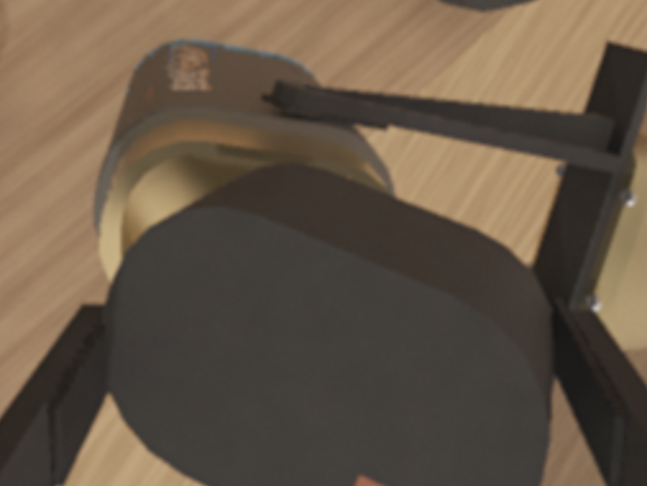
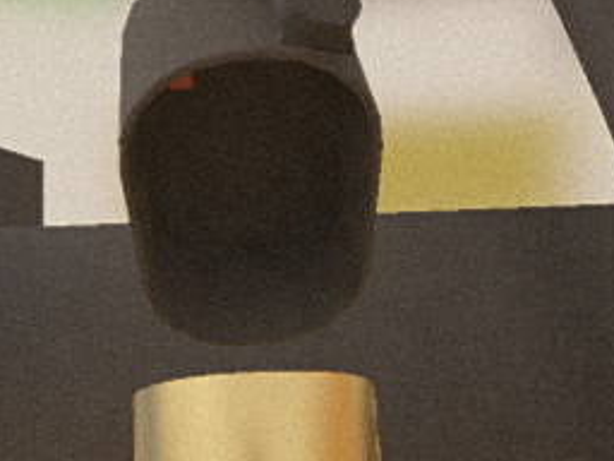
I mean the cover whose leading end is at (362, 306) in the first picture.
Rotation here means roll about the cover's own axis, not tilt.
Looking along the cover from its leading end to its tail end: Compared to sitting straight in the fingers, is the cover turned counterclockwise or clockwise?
Counterclockwise
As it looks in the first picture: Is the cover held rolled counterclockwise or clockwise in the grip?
Clockwise
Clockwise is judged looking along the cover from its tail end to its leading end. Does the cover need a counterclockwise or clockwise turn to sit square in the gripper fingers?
Counterclockwise
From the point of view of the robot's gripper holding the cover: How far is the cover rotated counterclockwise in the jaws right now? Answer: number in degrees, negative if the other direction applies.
-17
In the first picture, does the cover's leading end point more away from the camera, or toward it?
Away
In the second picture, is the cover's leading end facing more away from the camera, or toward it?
Toward
